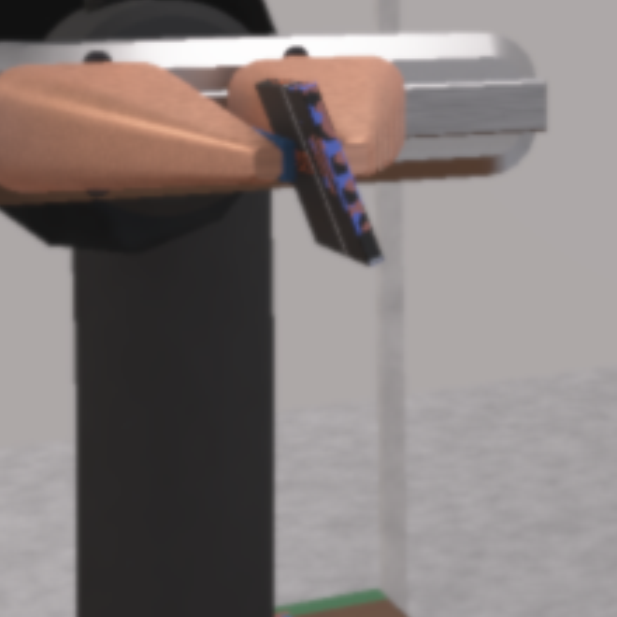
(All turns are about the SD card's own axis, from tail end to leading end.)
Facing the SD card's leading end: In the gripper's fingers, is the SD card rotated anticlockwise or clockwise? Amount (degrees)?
20.3 degrees anticlockwise

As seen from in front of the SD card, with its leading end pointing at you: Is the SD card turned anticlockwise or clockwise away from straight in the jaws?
anticlockwise

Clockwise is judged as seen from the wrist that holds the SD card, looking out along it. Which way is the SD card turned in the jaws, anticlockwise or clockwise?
clockwise
